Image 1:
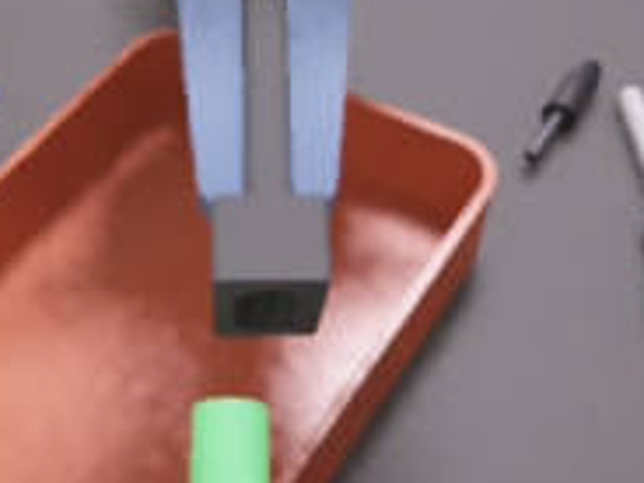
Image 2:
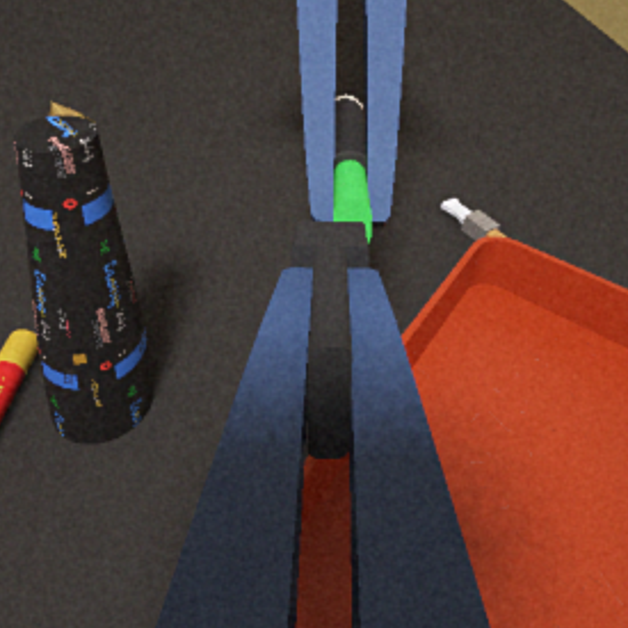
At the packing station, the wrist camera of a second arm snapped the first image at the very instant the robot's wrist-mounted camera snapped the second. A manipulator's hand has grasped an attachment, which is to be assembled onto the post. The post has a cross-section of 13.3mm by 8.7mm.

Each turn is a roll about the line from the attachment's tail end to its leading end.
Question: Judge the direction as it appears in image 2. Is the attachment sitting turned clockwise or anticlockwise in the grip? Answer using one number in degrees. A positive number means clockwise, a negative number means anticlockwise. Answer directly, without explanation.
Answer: 0

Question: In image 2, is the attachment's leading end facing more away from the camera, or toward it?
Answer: Away

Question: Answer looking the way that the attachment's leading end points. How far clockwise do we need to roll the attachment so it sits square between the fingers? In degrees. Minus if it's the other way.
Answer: 0
